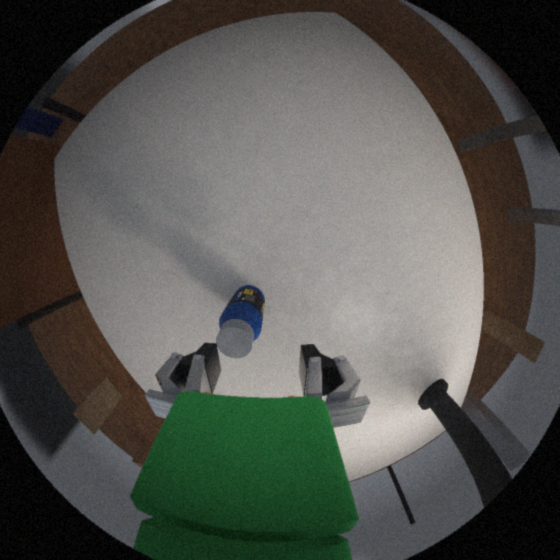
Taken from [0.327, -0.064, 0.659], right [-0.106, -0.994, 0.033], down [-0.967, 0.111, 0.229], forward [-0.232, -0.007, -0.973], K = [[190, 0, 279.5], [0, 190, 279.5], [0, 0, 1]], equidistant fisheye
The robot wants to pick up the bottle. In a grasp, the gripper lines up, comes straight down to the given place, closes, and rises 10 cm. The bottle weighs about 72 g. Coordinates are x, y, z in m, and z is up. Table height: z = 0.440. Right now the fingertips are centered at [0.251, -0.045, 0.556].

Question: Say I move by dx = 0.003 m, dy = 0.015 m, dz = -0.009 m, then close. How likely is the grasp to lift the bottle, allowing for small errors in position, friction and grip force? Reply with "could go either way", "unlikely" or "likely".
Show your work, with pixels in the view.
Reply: Open fingertips: [201, 346] and [275, 349]
Their height above the table: 0.107 m
Way in: clear.
Between the pads: nothing. They close 0.008 m short of it.
Answer: unlikely

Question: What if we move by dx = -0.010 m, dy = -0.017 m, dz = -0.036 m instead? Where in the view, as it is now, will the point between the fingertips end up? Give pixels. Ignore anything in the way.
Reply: [283, 342]

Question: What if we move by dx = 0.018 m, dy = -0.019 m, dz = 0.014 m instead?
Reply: [285, 346]

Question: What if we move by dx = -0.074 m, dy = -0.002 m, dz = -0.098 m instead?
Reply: [274, 358]

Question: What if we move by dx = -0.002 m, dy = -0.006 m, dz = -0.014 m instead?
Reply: [268, 349]

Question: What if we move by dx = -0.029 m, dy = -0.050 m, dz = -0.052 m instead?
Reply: [318, 345]

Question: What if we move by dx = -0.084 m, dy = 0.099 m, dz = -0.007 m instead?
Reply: [180, 417]

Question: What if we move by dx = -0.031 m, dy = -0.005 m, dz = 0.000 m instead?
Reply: [272, 390]

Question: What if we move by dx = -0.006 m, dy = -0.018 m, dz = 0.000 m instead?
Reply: [286, 364]
